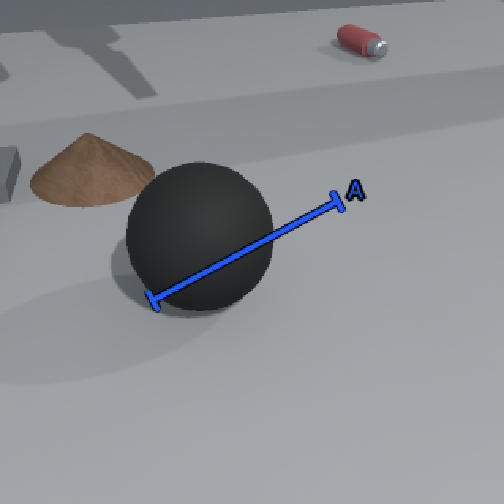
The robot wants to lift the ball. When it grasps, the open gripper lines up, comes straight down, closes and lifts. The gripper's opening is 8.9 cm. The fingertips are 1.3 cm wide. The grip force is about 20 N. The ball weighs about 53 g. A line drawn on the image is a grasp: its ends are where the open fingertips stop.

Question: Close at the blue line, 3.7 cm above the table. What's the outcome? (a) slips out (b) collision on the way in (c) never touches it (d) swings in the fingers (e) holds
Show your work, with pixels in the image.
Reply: Open fingertips: (152, 300) and (337, 201)
Way in: clear.
The fingers overlap it by 0.8 cm from their tips.
They meet a corner or a slope.
That's too steep for friction to hold.
Answer: a
